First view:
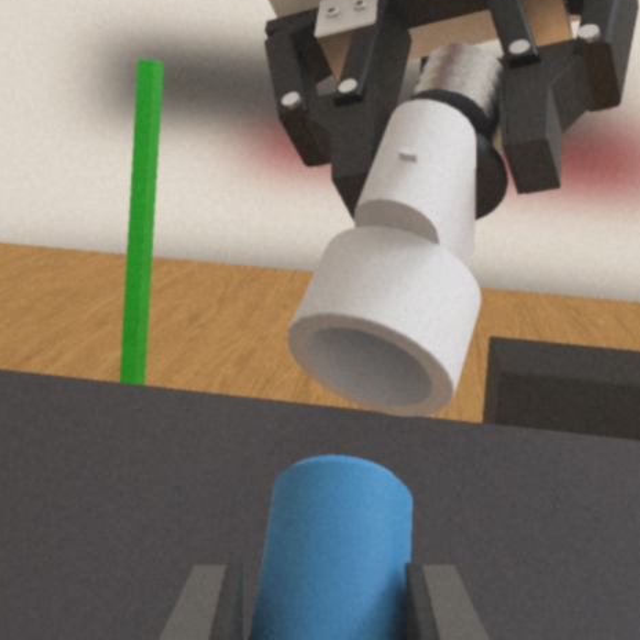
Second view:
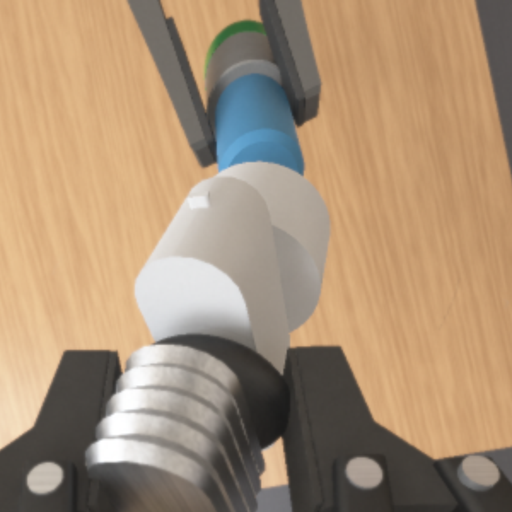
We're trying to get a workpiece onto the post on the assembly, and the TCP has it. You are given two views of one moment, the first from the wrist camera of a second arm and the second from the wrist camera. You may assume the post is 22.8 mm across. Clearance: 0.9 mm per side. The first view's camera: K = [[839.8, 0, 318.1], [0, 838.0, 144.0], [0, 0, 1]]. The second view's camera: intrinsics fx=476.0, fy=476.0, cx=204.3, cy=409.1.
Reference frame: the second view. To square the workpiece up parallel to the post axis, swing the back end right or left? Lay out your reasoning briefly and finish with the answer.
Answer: Leading end at [260, 229]
50 mm back along its center line: [210, 394]
If it were straight, that would be at [283, 397]
The difference has a component of 71.2 px left
At about 5.6 px/mm, that's 71.2 / 5.6 = 12.7 mm
Its back end leans asin(12.7 / 50) = 15° that way, so its leading end points right
Final answer: right
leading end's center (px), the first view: [367, 368]
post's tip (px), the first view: [343, 483]
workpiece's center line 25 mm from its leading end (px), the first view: [406, 263]
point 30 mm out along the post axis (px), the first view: [358, 333]
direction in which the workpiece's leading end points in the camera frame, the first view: [-0.36, 0.68, -0.64]
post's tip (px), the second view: [261, 178]
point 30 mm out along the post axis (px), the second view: [273, 248]
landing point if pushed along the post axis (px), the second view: [253, 179]
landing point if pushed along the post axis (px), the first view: [357, 484]
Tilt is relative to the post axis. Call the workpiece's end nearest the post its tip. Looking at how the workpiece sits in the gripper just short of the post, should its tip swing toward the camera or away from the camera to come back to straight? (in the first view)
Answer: Its tip should swing 5° toward the camera.
